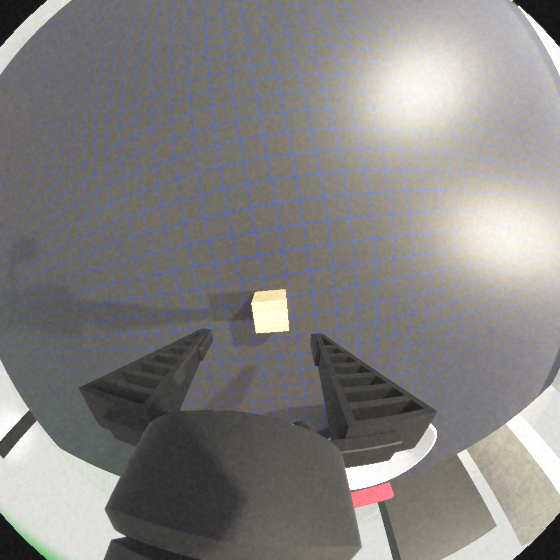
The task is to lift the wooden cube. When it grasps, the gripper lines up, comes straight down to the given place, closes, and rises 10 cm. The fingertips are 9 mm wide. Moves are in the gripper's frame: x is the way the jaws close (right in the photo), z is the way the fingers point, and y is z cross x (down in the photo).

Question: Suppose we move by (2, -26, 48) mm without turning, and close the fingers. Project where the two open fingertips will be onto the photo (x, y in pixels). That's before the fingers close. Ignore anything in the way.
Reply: (230, 276) and (308, 279)

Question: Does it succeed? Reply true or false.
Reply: false
